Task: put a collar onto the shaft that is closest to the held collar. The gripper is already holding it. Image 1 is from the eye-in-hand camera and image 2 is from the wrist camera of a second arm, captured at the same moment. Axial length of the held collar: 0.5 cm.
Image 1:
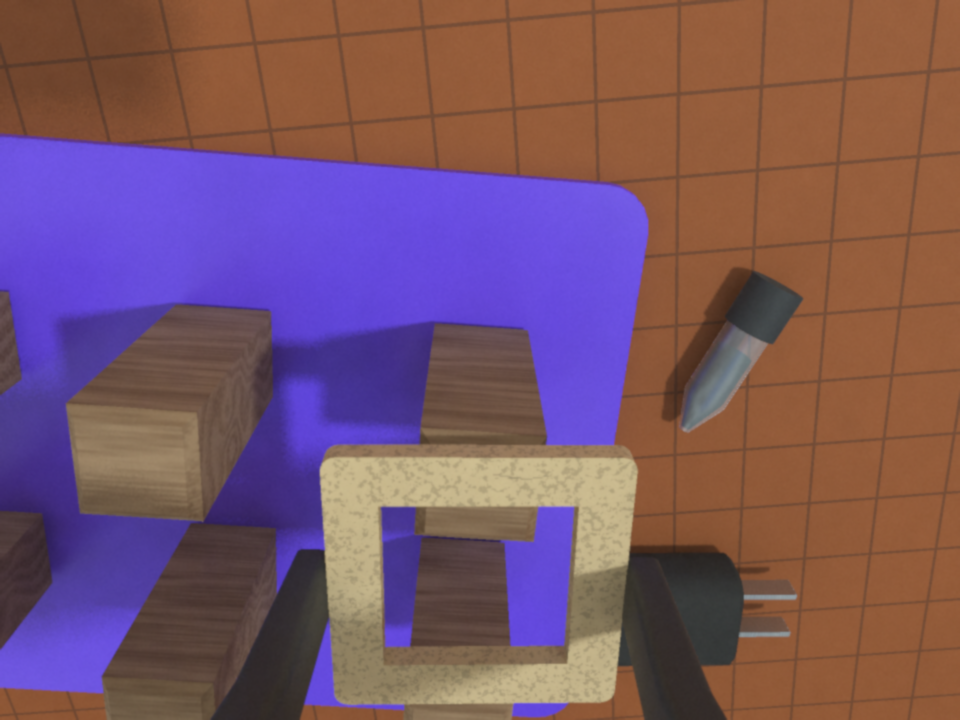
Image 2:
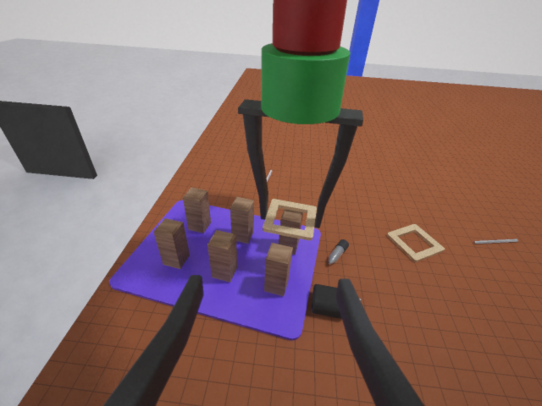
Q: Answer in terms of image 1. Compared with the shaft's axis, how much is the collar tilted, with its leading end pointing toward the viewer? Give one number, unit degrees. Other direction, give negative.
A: -1
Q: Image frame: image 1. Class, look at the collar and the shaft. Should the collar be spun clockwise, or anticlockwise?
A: clockwise
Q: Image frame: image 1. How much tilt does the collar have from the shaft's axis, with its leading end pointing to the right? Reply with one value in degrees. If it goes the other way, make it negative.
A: -1
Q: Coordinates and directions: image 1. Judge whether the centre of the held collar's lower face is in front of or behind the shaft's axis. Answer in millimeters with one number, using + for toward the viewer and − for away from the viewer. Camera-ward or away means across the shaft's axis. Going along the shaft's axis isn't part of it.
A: -15.3
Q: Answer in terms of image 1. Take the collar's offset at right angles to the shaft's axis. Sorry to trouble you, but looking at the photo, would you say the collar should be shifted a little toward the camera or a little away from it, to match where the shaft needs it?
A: toward
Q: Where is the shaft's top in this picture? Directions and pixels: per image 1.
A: (479,492)
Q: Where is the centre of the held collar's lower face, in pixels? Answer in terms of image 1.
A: (476,572)
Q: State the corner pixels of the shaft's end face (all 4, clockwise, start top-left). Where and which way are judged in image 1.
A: (430,443), (535,450), (525,539), (424,532)
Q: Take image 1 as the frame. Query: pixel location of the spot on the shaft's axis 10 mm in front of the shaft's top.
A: (479,524)
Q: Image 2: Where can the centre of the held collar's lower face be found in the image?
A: (290,220)
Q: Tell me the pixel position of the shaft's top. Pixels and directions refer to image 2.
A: (292,213)
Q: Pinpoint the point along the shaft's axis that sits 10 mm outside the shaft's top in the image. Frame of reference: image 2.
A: (293,206)
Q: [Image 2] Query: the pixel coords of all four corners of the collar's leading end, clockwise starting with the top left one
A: (271,201), (316,209), (312,241), (261,231)
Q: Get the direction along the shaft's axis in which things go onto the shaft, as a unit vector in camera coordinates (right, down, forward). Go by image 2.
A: [-0.05, 0.78, 0.62]
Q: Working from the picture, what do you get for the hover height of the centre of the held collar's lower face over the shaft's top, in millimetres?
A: 2.7 mm
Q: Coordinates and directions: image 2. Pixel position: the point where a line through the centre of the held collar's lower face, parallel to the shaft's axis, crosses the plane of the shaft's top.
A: (290,221)
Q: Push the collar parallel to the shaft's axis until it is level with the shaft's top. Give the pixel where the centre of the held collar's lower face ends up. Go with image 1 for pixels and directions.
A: (476,563)
